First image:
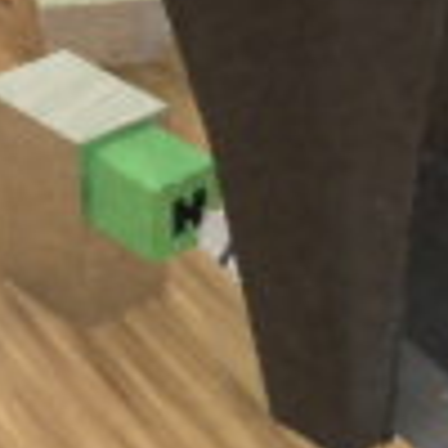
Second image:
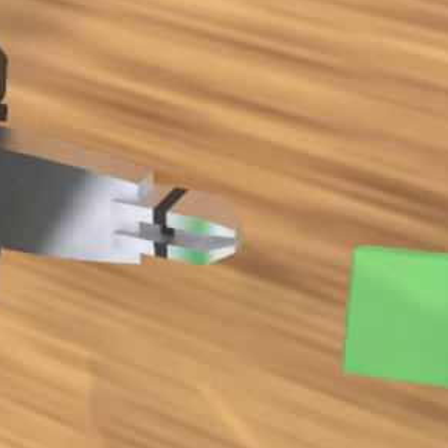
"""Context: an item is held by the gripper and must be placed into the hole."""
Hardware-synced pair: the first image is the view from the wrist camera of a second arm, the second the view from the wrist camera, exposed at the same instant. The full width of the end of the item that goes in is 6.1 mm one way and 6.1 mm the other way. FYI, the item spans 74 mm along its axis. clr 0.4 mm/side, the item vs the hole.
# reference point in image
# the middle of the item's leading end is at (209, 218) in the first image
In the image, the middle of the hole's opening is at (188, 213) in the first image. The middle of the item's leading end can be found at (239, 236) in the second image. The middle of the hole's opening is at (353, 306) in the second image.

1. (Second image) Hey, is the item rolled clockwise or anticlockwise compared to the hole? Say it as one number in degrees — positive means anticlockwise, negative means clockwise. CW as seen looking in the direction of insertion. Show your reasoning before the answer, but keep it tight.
Across its leading end, its midline runs from (239, 247) to (239, 225)
Matched to the hole, that would run from (237, 248) to (242, 224)
So it's rolled about 28° clockwise
Answer: -28
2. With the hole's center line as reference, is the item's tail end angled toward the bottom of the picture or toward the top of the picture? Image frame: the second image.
up
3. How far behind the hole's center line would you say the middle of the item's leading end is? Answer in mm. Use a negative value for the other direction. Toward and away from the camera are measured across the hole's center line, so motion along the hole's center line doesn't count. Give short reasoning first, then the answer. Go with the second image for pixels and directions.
The second image: leading end at (239, 236), hole at (353, 306)
The first image: leading end at (209, 218), hole at (188, 213)
Let g be the gap along the axis, d the offset away from the second image's camera, and s the offset downward in the second image
s ≈ -6.6 mm
In the second image it looks 13.0 mm out along the axis: 0.99 g - 0.11 d = 13.0
In the first image it looks -0.9 mm across the axis (down is positive): 0.7 d - 0.72 s = -0.9
Solving: g = 12.2 mm, d = -8.1 mm
Answer: -8.1
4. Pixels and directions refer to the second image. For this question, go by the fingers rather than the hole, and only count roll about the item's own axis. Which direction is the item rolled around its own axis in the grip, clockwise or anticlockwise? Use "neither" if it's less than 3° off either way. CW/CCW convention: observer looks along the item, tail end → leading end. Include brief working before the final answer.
Across its leading end, its midline runs from (239, 247) to (239, 225)
Square in the fingers, that would run from (237, 248) to (241, 224)
So it's rolled about 27° clockwise
Answer: clockwise
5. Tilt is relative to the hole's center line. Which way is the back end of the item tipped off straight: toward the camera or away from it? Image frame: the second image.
The back end is tipped away from the camera.
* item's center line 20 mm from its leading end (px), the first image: (295, 292)
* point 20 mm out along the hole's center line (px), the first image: (279, 266)
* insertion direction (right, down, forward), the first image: [-0.65, -0.40, 0.64]
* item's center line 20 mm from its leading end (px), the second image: (84, 205)
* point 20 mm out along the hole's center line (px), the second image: (186, 287)
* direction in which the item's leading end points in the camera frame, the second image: [0.87, 0.19, -0.45]
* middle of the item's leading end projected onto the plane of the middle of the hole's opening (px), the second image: (350, 246)
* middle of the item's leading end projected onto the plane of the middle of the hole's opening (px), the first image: (154, 186)
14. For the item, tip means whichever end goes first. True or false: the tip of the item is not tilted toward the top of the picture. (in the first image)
False
